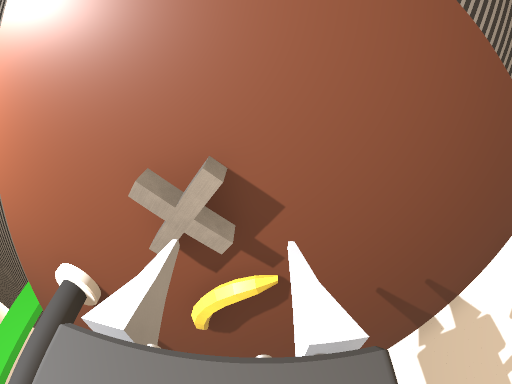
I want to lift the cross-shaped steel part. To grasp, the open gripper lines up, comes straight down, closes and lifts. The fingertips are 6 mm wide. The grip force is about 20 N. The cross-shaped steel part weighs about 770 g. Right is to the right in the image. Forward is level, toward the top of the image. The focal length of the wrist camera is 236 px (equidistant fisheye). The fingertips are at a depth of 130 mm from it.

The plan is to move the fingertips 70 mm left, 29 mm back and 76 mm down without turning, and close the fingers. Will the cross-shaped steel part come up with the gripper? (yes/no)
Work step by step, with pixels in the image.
Open fingertips: [139, 209] and [200, 211]
Their height above the table: 12 mm
Way in: a finger hits the cross-shaped steel part at [196, 221].
Answer: no

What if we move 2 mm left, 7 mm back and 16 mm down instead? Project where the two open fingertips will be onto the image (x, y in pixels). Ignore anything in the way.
[185, 234] and [281, 235]

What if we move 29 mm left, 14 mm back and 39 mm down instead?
[162, 220] and [242, 222]

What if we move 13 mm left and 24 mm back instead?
[167, 267] and [263, 272]

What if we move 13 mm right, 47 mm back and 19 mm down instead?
[213, 272] and [296, 272]
